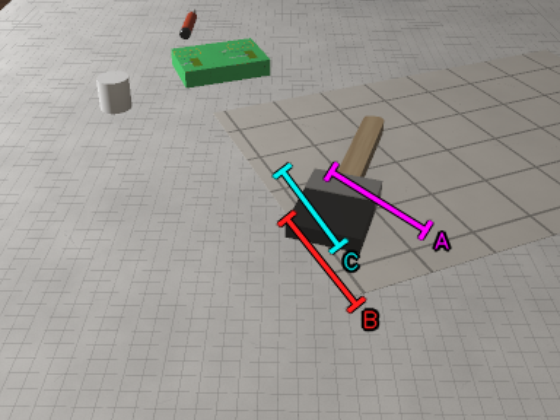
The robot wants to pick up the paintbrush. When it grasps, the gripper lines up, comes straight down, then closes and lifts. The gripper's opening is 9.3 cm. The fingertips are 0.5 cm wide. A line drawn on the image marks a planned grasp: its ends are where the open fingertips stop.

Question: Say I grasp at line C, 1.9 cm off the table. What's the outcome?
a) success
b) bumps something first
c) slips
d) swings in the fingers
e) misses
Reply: e
